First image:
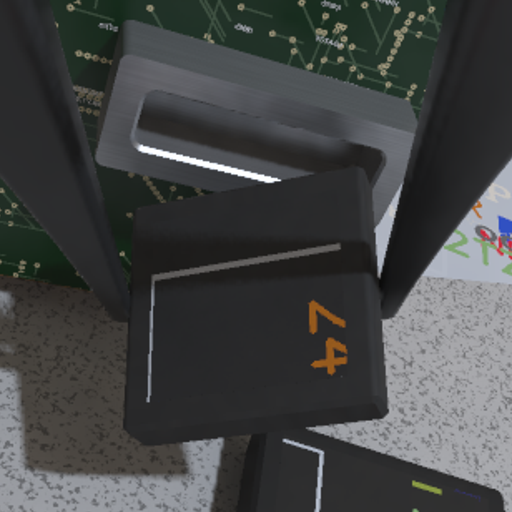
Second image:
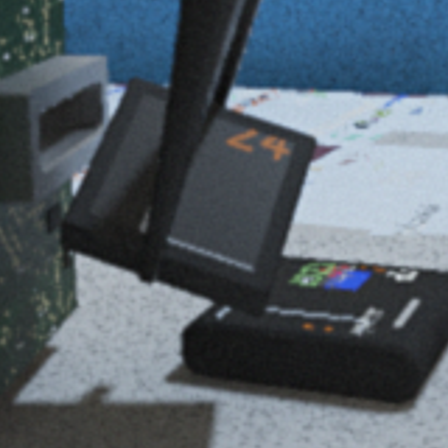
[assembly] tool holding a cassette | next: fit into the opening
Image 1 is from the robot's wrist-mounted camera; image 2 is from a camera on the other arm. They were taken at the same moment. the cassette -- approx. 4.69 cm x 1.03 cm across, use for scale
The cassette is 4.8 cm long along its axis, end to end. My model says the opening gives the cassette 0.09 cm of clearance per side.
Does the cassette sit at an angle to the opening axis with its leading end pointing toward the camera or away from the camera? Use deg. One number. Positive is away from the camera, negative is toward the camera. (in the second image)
-6

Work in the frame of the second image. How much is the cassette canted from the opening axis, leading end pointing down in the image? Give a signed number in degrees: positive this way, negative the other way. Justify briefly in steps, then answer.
Leading end at (96, 157)
30 mm back along its center line: (218, 199)
If it were straight, that would be at (223, 158)
The difference has a component of 41.4 px down in the image
At about 4.43 px/mm, that's 41.4 / 4.43 = 9.3 mm
Its back end leans asin(9.3 / 30) = 18° that way, so its leading end points up in the image
Final answer: -18

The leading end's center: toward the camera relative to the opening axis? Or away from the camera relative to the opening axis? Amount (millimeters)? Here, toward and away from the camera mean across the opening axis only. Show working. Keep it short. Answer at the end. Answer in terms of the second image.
The second image: leading end at (96, 157), opening at (73, 122)
The first image: leading end at (251, 198), opening at (262, 150)
Let g be the gap along the axis, d the offset away from the second image's camera, and s the offset downward in the second image
s ≈ 8.0 mm
In the second image it looks 5.2 mm out along the axis: 0.96 g + 0.29 d = 5.2
In the first image it looks -3.6 mm across the axis (right is positive): 0.78 d - 0.62 s = -3.6
Solving: g = 4.9 mm, d = 1.7 mm
Final answer: Away, 1.7 mm

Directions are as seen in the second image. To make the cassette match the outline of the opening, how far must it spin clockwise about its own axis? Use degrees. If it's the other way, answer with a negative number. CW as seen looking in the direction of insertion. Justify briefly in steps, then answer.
Across its leading end, its midline runs from (60, 233) to (128, 89)
Matched to the opening, that would run from (71, 179) to (117, 137)
So it's rolled about 38° counterclockwise
Final answer: 38

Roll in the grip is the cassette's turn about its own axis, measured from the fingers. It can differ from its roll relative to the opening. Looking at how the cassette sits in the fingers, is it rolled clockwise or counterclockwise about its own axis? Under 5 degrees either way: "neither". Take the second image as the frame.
Counterclockwise

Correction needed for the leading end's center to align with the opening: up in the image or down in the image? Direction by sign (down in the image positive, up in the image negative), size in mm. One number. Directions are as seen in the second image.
-8.0

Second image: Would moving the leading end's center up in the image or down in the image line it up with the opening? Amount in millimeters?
Up, 8.0 mm
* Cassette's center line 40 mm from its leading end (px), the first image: (253, 386)
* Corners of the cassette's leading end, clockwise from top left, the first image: (138, 207), (358, 165), (367, 189), (154, 228)
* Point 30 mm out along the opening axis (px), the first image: (278, 251)
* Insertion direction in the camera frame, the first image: [-0.11, -0.74, 0.66]
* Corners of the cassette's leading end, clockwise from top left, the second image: (130, 78), (127, 99), (59, 243), (61, 222)
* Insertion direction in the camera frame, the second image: [-0.97, 0.02, 0.24]
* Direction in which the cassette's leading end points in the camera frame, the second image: [-0.94, -0.30, 0.16]
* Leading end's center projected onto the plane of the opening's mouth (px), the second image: (75, 157)
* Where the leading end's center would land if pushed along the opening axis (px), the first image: (249, 183)
